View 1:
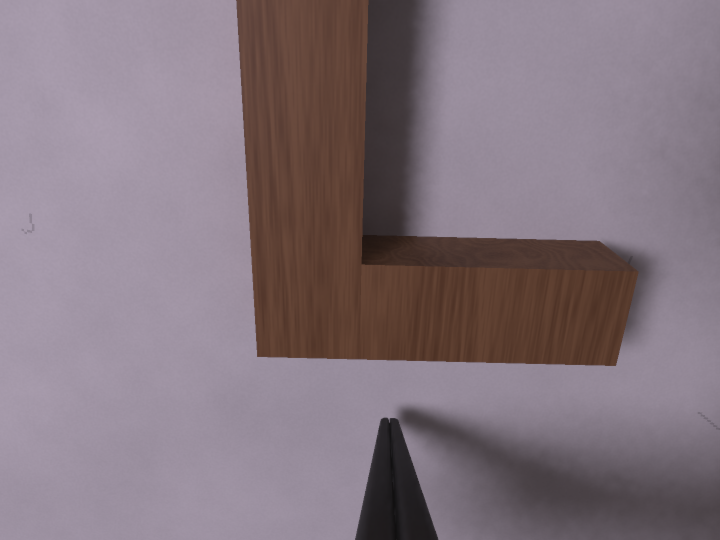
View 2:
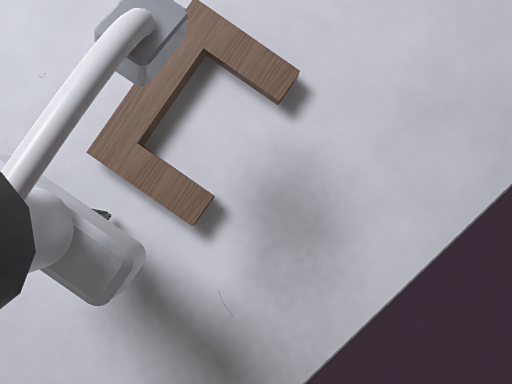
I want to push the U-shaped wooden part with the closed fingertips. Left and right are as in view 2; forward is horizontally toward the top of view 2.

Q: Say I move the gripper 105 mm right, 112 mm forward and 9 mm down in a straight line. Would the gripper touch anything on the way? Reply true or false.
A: true
